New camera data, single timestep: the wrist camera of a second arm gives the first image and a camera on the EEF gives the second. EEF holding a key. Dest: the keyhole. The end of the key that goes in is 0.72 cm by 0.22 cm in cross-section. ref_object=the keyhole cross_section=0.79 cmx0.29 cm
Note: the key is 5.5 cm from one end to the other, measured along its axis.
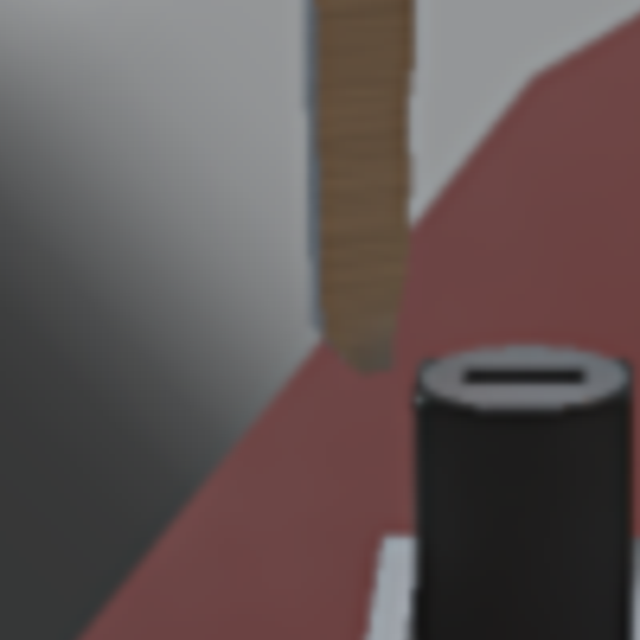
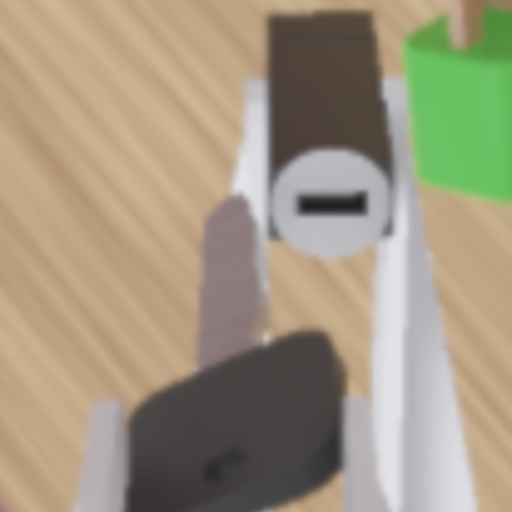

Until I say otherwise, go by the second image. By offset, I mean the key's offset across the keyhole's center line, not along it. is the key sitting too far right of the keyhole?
no
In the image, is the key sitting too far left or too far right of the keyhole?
Left
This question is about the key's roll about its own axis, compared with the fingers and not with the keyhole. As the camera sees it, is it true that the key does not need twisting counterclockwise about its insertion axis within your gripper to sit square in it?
Yes
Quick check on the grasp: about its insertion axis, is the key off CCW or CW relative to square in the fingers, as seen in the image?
CCW
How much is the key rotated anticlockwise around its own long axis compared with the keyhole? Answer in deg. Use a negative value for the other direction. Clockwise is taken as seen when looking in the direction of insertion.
25
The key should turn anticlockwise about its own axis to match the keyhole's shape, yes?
no
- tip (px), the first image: [369, 367]
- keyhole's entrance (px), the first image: [524, 376]
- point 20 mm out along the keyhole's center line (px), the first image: [523, 72]
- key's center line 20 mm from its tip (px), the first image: [364, 64]
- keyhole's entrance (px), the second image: [330, 204]
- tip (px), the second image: [238, 201]
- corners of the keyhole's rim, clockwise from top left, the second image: [294, 192], [367, 191], [367, 215], [294, 216]
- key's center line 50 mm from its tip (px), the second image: [233, 475]
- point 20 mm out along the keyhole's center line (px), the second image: [337, 298]
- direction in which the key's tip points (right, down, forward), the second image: [-0.02, -0.40, 0.92]
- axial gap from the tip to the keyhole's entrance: 0.04 cm
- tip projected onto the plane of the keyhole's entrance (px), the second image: [238, 200]
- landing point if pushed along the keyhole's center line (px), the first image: [369, 373]
